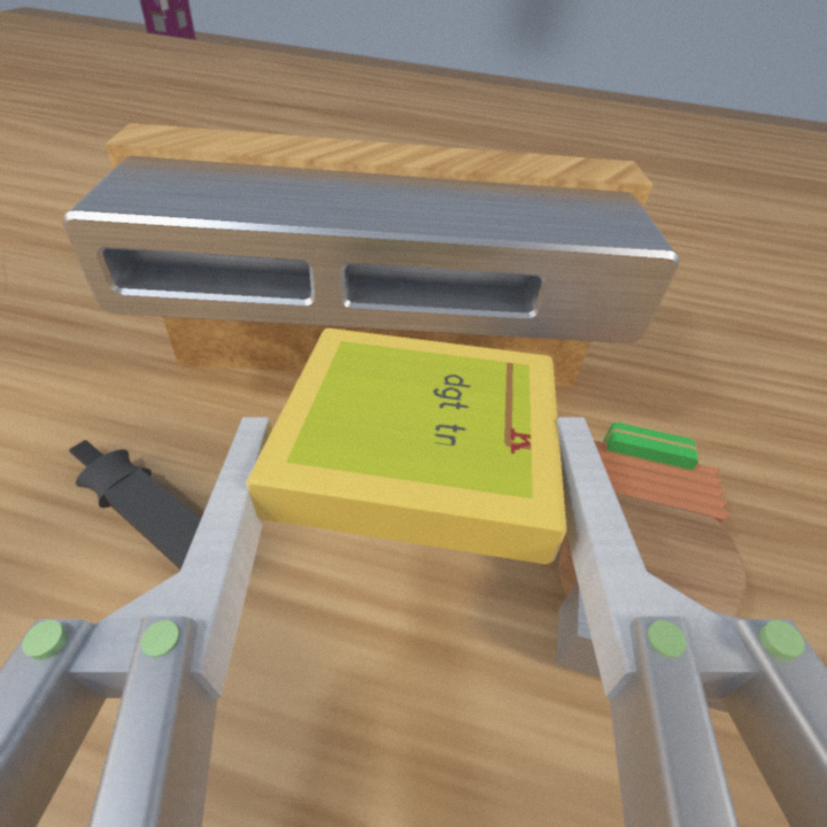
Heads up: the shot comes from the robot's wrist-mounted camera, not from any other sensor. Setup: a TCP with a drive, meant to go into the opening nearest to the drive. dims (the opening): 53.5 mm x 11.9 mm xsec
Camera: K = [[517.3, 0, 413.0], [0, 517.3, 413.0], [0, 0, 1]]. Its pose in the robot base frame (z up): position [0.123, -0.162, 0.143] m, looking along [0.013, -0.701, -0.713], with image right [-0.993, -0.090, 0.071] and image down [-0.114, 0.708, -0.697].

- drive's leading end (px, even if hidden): [434, 359]
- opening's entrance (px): [442, 291]
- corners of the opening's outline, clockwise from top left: [344, 265], [544, 278], [533, 315], [345, 304]
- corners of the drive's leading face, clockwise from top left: [326, 328], [550, 357], [541, 390], [328, 362]
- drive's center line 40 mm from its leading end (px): [407, 492]
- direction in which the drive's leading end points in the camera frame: [0.15, -0.66, 0.74]
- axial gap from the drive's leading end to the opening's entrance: 29.7 mm
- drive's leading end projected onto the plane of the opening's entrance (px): [431, 289]
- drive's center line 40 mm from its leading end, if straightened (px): [441, 503]
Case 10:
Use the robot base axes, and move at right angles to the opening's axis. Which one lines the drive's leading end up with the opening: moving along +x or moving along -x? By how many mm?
-x, 3.1 mm
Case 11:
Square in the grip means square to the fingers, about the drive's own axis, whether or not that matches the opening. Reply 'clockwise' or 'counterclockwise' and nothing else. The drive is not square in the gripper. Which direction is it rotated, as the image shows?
clockwise
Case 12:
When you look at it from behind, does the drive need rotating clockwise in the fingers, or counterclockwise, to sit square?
counterclockwise
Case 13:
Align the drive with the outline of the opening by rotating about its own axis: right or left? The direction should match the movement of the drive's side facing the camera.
right
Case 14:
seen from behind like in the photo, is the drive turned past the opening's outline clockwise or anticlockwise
anticlockwise
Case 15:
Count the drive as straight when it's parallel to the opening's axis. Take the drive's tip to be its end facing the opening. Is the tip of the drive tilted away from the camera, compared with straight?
Yes
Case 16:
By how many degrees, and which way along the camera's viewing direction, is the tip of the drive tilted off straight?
4° away from the camera
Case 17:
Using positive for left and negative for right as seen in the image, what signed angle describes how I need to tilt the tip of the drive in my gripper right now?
8°
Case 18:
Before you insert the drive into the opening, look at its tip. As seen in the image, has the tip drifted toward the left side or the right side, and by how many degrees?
The right side, 8 degrees
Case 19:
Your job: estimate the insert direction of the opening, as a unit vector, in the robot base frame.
[0.09, -1.00, 0.00]
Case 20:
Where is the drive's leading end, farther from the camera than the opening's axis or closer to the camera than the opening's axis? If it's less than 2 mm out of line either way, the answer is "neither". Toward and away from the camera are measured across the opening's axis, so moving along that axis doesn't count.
neither
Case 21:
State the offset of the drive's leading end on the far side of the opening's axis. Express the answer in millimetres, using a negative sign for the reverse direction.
-0.9
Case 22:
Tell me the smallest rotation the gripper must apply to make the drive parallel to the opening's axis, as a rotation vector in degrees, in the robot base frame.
[-3, 0, 9]
